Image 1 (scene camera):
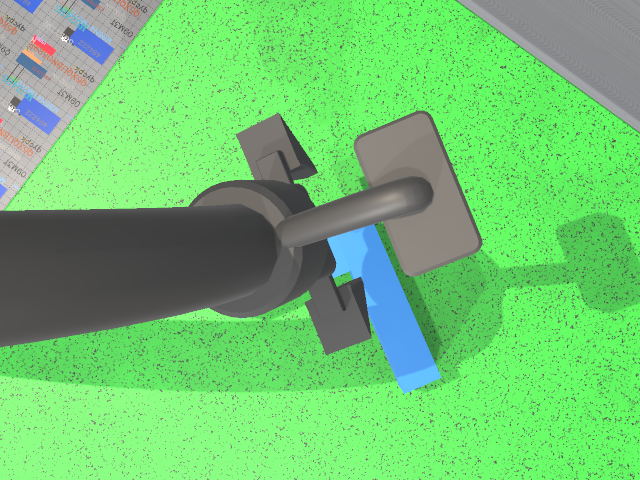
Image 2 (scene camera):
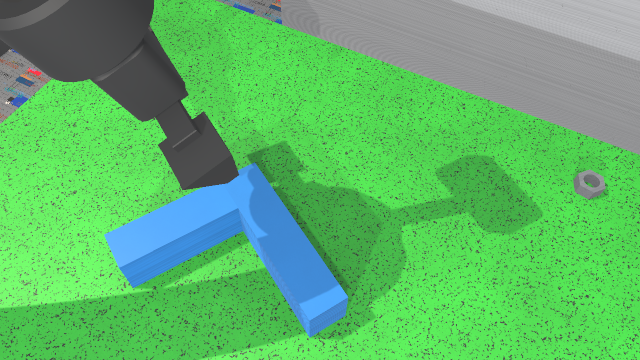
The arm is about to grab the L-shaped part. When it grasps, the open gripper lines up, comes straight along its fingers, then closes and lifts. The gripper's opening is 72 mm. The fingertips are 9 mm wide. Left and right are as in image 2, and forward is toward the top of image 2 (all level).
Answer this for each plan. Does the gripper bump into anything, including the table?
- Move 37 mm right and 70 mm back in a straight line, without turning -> No
